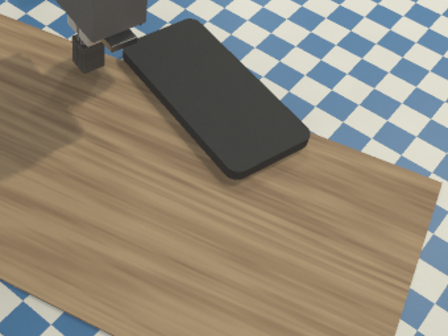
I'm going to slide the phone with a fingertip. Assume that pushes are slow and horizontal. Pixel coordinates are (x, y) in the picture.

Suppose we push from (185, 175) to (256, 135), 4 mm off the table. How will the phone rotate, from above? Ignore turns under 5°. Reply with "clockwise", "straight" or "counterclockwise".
counterclockwise
